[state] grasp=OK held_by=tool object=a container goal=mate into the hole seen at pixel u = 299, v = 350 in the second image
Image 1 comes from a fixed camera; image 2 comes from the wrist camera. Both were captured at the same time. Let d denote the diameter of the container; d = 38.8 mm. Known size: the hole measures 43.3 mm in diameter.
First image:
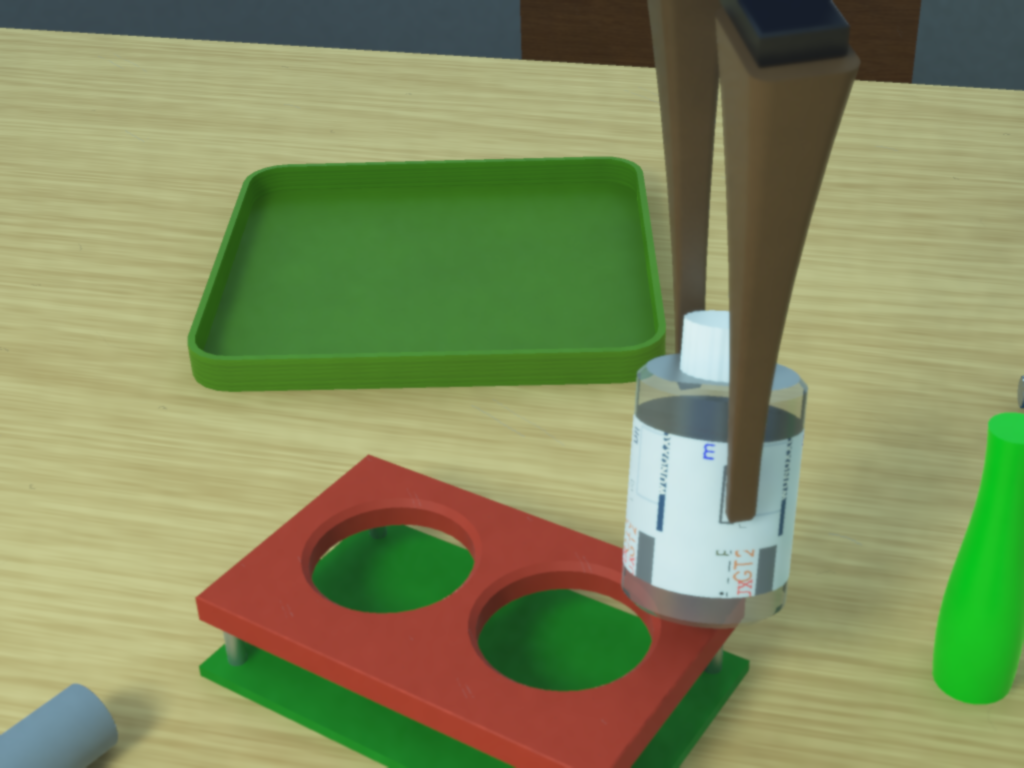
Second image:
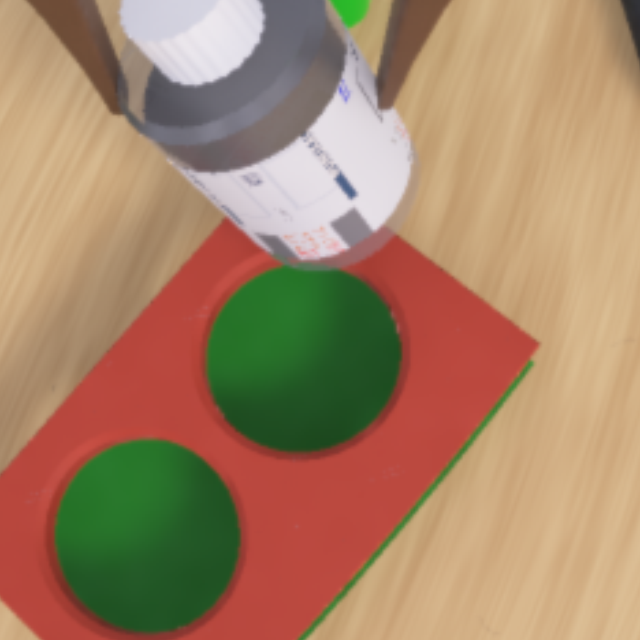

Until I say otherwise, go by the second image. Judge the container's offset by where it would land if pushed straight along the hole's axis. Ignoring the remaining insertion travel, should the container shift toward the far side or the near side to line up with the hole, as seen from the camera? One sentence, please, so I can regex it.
It should shift toward the near side.
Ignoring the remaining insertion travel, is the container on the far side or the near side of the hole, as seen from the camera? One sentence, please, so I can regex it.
It is on the far side.
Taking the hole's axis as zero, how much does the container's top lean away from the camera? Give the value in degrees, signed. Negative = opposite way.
11
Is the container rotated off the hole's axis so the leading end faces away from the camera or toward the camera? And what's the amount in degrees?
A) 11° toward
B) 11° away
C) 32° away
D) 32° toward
A
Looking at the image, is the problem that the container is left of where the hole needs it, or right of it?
It's right of it.
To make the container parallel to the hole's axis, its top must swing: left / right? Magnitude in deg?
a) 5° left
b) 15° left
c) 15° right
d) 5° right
c
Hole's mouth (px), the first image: [564, 622]
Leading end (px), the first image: [702, 597]
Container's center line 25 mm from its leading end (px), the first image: [711, 498]
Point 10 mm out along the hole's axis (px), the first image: [563, 591]
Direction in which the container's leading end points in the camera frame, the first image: [-0.05, 0.96, 0.26]
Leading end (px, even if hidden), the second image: [333, 188]
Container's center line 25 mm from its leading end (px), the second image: [286, 129]
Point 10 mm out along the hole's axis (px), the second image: [294, 340]
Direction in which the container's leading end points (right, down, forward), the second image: [0.43, 0.40, 0.81]
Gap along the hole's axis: 10.5 mm
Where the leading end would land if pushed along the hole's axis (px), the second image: [336, 206]
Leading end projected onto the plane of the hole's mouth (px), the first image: [700, 631]
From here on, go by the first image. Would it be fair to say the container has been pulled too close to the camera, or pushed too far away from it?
pulled
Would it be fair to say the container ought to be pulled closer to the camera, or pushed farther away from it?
pushed
